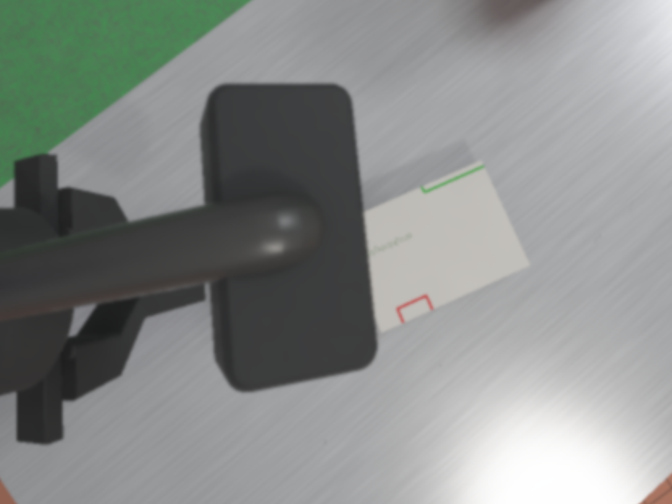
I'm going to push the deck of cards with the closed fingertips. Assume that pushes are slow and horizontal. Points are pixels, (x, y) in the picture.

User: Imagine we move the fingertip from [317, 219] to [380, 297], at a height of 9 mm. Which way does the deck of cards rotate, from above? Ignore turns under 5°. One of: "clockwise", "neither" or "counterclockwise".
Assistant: counterclockwise
